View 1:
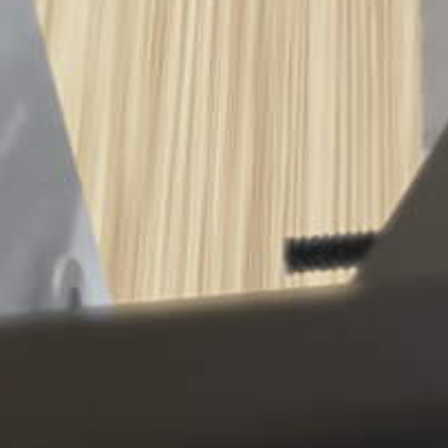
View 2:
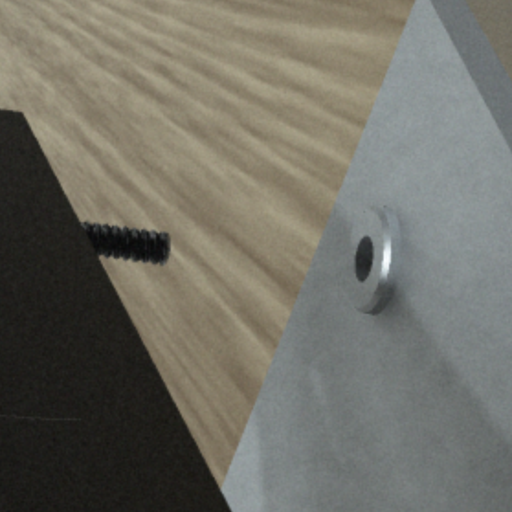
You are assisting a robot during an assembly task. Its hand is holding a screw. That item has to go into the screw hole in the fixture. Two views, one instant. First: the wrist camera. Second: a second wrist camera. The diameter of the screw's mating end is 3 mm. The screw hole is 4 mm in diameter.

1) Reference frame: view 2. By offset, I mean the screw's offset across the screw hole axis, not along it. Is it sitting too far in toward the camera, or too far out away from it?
Too far out away from it
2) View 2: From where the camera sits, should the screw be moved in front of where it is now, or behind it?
in front
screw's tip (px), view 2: (166, 249)
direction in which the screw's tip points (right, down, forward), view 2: [0.98, 0.14, 0.13]
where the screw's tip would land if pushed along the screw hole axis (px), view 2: (351, 273)
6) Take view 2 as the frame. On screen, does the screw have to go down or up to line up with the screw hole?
Up
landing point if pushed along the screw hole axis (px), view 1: (71, 276)
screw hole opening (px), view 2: (363, 258)
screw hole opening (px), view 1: (76, 313)
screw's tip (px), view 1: (285, 256)
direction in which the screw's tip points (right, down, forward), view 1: [-0.99, 0.11, 0.12]
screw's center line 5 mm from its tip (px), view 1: (352, 250)
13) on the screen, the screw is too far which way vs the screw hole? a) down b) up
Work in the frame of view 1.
b
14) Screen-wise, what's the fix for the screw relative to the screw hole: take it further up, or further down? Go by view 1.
Take it further down on the screen.
